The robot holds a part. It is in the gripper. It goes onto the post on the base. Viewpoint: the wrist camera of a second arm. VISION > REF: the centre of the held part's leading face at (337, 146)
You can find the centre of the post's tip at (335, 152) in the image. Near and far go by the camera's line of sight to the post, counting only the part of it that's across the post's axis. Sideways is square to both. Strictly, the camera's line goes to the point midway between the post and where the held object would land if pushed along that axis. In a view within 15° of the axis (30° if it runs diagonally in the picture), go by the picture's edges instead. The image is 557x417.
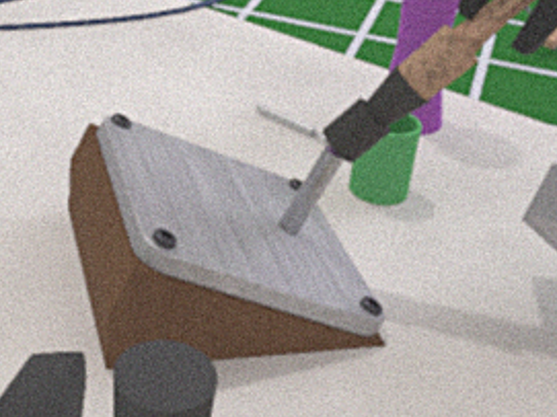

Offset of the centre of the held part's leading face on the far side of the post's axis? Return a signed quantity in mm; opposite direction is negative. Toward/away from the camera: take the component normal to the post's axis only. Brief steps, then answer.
Leading end at (337, 146), post at (335, 152)
Gap along the axis ≈ 2.1 mm
Pushed straight on, it lands at (333, 152)
Its miss has a component of 1.1 px towards the camera
Scale that way ≈ 1.04 px/mm
Offset = 1.1 / 1.04 = 1.1 mm
So: -1.1
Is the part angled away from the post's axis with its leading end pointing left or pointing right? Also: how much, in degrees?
18° left
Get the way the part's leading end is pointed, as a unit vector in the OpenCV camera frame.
[-0.69, 0.64, 0.33]
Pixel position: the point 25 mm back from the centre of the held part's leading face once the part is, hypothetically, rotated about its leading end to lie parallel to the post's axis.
(385, 69)
